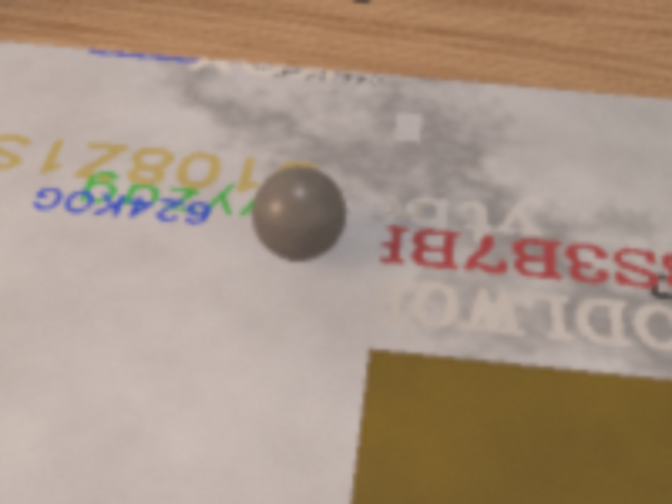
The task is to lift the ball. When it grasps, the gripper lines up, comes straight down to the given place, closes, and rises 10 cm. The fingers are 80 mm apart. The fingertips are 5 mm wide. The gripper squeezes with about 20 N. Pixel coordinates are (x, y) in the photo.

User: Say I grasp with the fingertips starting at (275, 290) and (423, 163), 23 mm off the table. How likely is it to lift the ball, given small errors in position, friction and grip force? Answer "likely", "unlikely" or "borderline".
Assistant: unlikely
